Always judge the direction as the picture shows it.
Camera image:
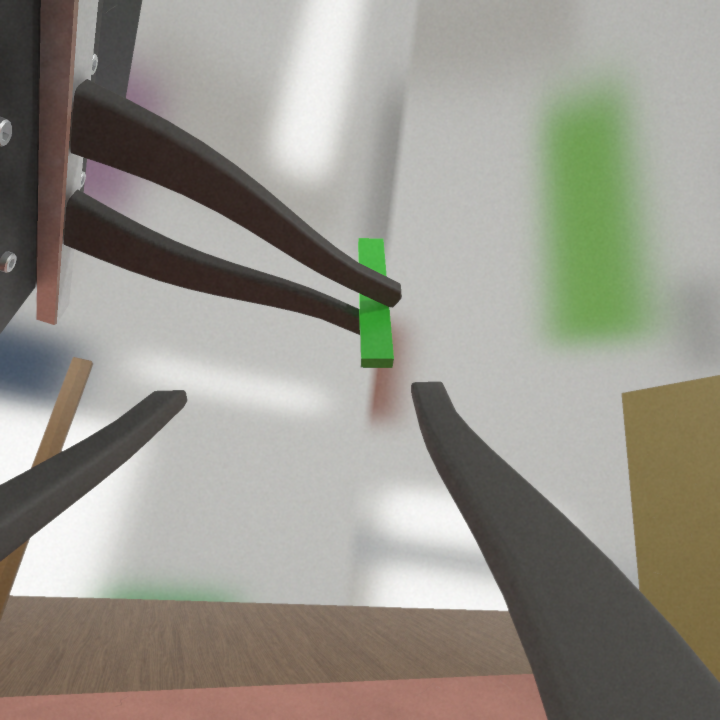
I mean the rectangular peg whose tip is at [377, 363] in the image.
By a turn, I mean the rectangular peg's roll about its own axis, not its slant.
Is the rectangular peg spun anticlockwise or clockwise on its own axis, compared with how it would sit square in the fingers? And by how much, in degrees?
29 degrees anticlockwise
